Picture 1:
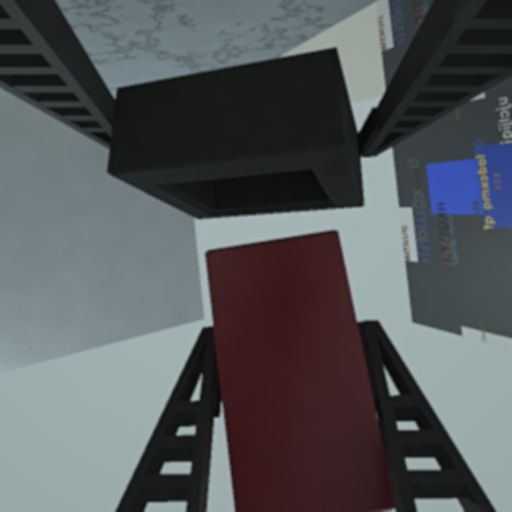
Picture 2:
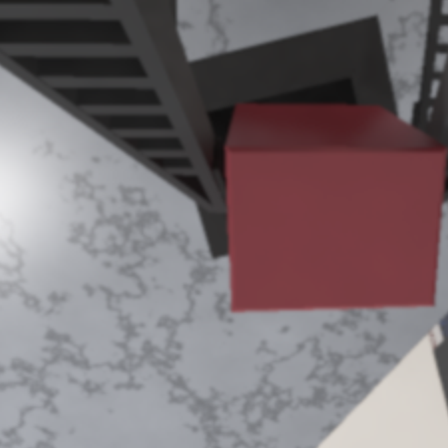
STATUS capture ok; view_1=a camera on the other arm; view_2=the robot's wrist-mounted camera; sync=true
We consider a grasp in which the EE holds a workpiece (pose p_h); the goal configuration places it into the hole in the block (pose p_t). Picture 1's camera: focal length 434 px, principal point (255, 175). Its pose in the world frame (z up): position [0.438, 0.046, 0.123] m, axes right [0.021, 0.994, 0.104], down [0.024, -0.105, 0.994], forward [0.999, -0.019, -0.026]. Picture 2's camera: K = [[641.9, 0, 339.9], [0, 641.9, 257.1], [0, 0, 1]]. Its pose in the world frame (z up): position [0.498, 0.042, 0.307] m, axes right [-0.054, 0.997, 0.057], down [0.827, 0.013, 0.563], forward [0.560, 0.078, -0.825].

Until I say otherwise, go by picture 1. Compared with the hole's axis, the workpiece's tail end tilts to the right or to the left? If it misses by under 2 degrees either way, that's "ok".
Right
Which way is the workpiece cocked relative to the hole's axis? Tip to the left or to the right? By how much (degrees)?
Left, 9 degrees
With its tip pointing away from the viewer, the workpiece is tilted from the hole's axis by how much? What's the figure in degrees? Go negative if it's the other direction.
-2
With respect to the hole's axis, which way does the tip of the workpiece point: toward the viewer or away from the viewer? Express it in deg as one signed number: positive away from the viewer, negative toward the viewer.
-2
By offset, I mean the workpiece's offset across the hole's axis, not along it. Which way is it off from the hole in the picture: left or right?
Right
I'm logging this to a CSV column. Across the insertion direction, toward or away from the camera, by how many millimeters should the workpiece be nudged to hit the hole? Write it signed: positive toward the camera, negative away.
-2
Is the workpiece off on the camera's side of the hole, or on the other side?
the camera's side
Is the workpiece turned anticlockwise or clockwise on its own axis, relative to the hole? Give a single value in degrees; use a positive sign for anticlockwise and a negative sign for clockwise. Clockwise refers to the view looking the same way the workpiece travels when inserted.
-14
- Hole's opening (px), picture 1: (253, 196)
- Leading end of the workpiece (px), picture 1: (272, 245)
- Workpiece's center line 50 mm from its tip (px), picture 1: (300, 418)
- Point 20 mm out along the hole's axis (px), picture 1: (253, 256)
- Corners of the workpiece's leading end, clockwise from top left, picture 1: (207, 249), (334, 229), (325, 242), (221, 259)
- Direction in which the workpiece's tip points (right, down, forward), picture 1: [-0.15, -0.95, 0.28]
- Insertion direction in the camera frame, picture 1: [0.00, -0.95, 0.32]
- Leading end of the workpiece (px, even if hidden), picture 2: (307, 160)
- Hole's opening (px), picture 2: (291, 157)
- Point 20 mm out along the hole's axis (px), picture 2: (284, 167)
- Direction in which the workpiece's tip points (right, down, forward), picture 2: [-0.12, -0.33, 0.94]
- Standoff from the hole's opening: 17 mm
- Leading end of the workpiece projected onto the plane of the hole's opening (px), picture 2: (311, 152)
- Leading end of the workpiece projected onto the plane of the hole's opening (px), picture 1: (271, 194)
